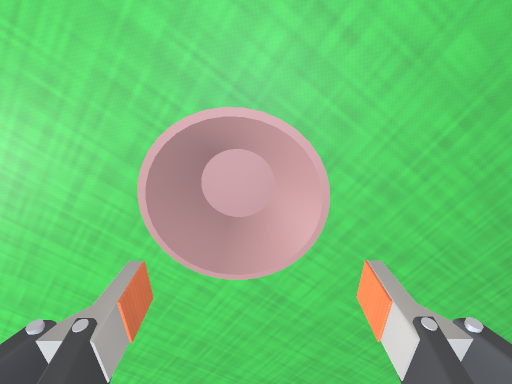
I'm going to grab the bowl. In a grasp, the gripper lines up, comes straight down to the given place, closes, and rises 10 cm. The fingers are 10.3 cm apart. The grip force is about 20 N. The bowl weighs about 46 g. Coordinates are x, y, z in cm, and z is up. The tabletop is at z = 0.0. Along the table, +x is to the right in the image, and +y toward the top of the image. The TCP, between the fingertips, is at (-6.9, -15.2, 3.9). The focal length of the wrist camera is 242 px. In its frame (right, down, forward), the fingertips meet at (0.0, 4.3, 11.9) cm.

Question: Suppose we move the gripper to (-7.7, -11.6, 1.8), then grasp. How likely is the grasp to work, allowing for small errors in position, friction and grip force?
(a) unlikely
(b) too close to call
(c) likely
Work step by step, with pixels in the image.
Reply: Open fingertips: (138, 195) and (342, 195)
Their height above the table: 1.8 cm
Way in: clear.
The fingers overlap it by 1.2 cm from their tips.
Width at the pads: 8.6 cm
Once gripped, the pads press on it head-on.
Weight: about 46 g
Center of mass: (237, 192), 0.1 cm horizontally from the middle of where it's gripped
The pads can hold that.
Answer: c
